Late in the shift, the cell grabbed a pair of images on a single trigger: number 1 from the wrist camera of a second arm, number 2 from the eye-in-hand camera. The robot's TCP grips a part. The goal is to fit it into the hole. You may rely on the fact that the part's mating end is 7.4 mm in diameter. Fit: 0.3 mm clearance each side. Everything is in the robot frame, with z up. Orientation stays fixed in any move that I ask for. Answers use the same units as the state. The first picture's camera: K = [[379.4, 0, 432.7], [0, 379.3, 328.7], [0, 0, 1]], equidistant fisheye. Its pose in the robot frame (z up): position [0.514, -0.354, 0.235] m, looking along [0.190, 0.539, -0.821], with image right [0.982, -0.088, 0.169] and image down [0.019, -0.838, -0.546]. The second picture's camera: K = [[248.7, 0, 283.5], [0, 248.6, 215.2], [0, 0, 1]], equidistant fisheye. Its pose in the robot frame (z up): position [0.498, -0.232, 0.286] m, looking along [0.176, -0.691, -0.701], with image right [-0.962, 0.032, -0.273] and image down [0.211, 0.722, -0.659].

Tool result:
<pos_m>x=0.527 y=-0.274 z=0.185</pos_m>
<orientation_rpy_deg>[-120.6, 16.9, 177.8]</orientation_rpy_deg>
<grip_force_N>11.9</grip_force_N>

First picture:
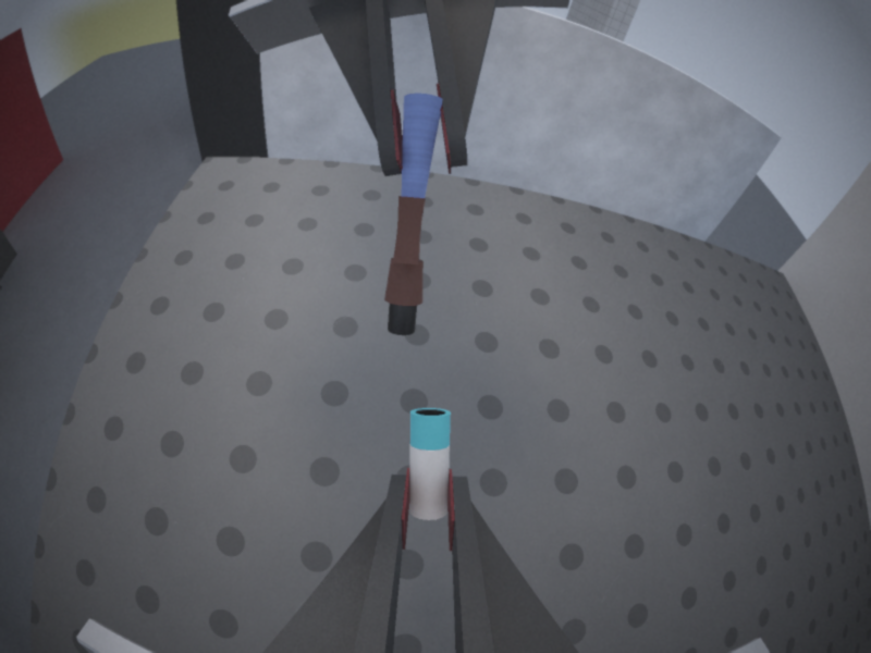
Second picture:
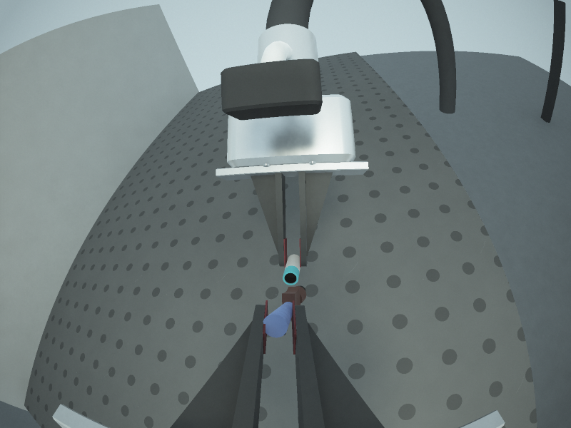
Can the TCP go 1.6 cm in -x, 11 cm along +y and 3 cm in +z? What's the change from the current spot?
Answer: x=-0.016 y=0.110 z=0.030
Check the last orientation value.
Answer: [-120.6, 16.9, 177.8]
